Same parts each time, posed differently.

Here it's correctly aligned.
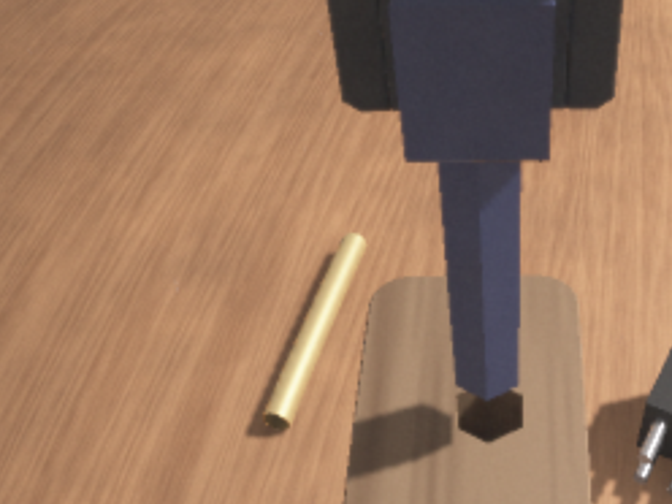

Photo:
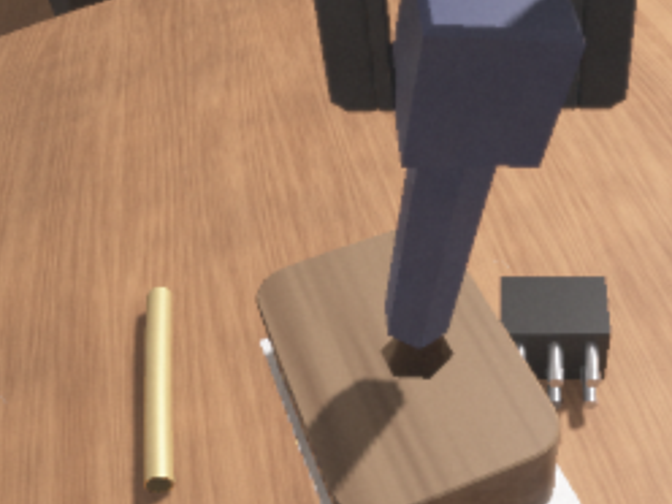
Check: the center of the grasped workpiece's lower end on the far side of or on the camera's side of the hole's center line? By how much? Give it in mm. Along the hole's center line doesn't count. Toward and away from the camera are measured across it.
Camera's side, 2 mm
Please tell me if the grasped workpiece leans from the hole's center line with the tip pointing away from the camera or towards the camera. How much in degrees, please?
Away, 13°
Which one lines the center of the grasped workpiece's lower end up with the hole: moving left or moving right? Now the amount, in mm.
Left, 1 mm
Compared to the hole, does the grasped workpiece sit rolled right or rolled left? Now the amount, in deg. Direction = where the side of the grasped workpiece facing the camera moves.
Left, 15°
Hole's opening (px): [416, 352]

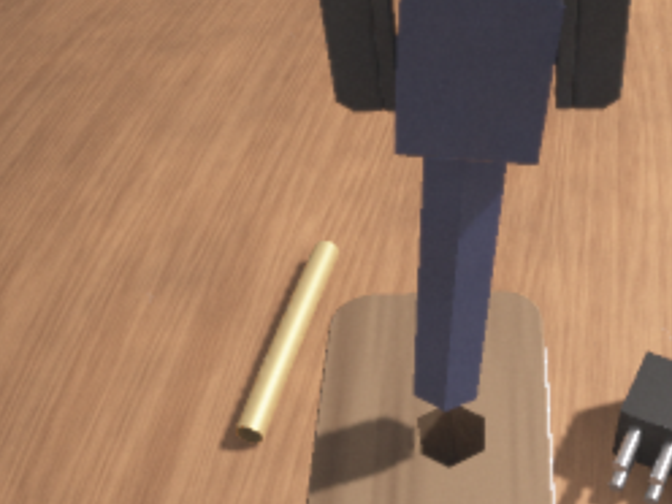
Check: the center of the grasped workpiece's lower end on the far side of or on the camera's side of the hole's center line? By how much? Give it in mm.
Far side, 3 mm
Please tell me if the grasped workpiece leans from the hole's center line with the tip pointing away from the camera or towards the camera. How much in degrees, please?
Towards, 3°
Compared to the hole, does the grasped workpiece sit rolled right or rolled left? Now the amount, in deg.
Left, 1°
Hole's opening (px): [450, 434]

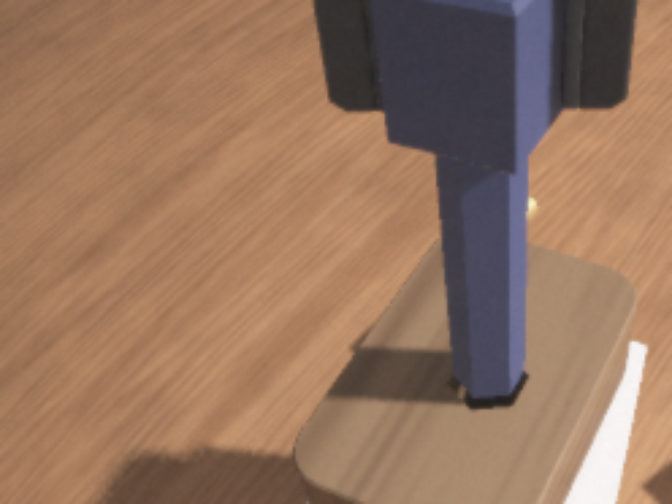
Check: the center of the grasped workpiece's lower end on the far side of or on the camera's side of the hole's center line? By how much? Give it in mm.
0 mm
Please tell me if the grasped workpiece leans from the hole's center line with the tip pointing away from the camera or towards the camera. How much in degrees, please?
0°
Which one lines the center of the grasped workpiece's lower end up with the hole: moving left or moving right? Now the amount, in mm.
0 mm
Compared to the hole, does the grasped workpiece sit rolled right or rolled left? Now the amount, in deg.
0°
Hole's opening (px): [488, 379]

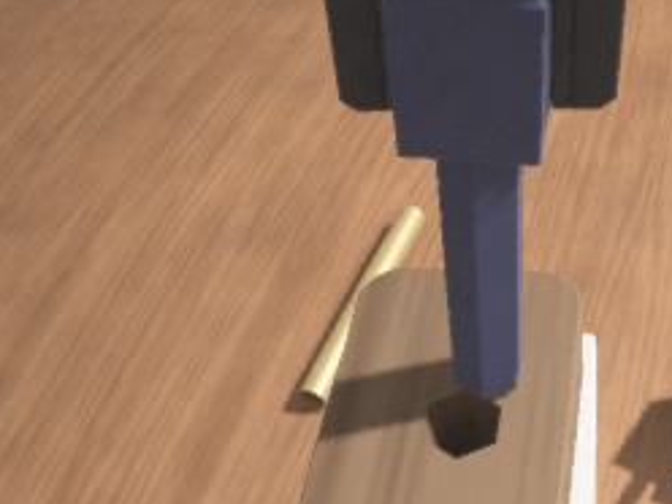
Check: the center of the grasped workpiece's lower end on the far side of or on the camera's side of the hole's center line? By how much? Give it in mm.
Far side, 9 mm
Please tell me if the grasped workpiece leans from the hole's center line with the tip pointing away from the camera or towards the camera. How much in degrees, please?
Towards, 1°
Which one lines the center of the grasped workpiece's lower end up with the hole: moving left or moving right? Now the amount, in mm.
Left, 6 mm
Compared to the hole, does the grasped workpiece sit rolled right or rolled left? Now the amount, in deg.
0°
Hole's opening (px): [462, 422]
